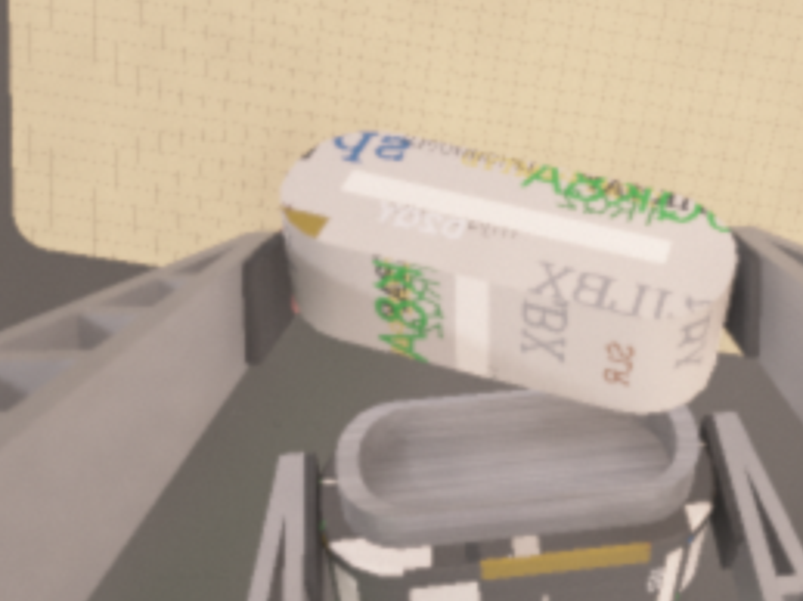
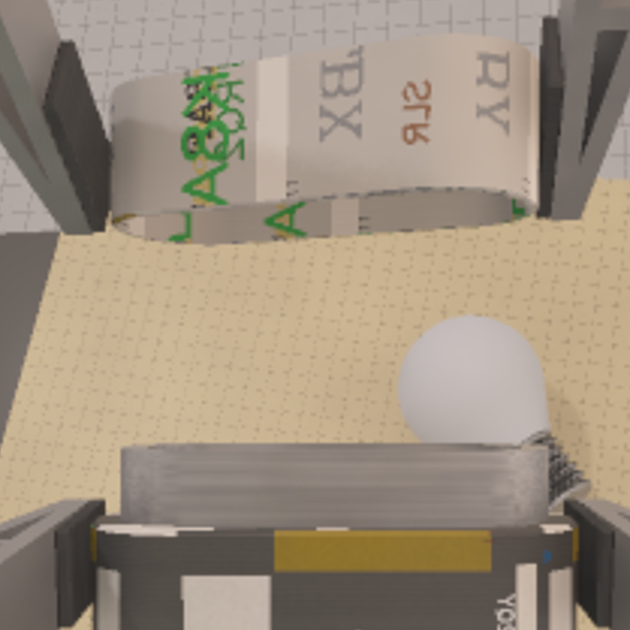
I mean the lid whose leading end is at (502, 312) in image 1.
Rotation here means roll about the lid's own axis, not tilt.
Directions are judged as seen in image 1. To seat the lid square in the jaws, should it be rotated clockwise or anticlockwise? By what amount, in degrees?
18 degrees anticlockwise
